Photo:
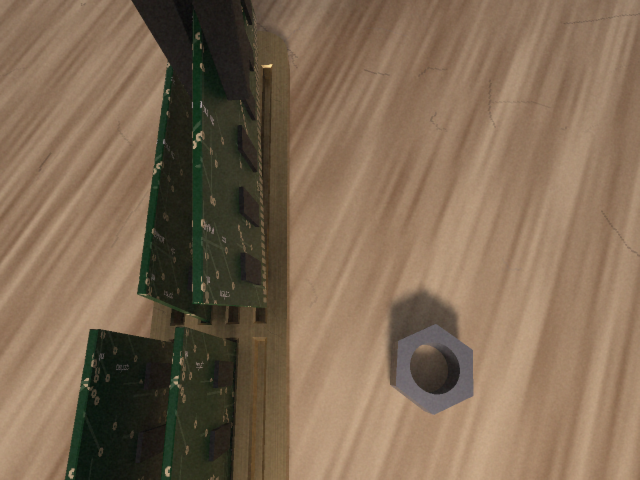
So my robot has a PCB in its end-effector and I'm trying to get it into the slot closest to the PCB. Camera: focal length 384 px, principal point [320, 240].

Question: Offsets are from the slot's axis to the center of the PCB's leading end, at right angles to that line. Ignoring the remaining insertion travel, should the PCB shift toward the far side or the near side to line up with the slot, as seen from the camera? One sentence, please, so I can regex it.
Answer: It should shift toward the near side.
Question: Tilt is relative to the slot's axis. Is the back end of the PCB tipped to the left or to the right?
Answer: left
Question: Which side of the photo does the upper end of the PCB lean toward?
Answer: The left.
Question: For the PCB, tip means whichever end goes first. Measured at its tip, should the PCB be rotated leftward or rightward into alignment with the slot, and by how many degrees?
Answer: Leftward, 5.8°
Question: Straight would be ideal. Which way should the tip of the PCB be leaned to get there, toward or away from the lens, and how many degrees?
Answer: Toward the lens, 6.6°
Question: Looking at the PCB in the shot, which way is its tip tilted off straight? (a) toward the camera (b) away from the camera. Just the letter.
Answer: b
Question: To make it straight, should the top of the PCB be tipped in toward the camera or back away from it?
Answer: It should be tipped 6.6 degrees back away from the camera.
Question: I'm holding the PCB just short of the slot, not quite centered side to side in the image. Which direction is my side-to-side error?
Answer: Rightward.
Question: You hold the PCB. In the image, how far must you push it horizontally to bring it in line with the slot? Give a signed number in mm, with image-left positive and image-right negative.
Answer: +1 mm
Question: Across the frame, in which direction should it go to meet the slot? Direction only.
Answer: left
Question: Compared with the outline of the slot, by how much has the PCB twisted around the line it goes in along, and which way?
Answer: Anticlockwise, 1.9°.
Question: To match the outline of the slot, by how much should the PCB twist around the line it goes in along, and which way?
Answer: Clockwise, 1.9°.
